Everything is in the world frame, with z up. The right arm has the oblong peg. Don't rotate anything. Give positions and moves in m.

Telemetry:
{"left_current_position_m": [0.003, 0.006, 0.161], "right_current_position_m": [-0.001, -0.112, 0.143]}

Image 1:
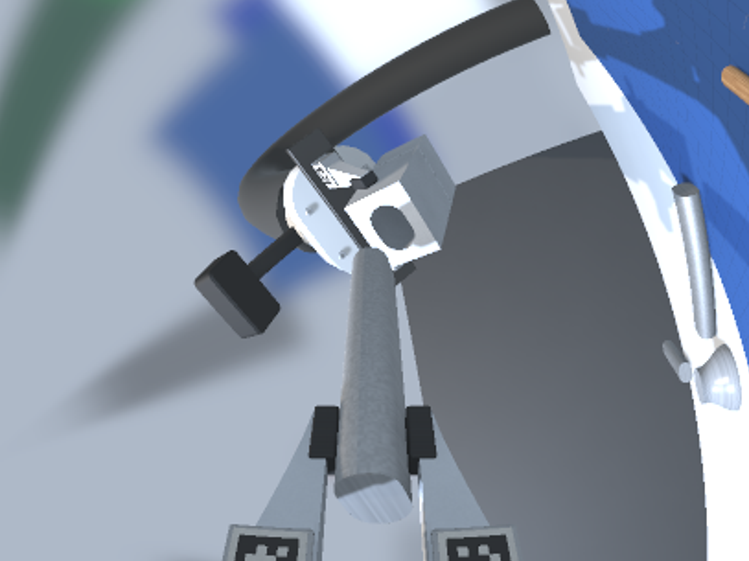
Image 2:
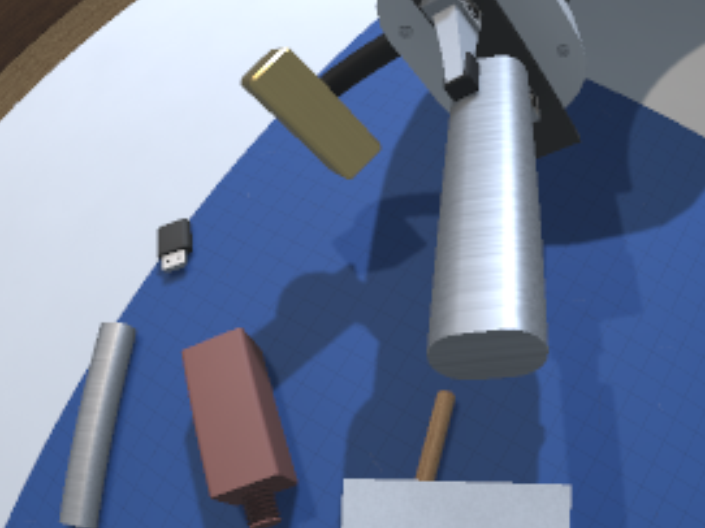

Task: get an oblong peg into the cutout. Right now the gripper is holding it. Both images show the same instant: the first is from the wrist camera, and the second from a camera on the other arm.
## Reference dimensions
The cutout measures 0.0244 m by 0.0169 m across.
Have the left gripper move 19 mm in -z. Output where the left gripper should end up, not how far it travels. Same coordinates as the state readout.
[0.003, 0.006, 0.142]
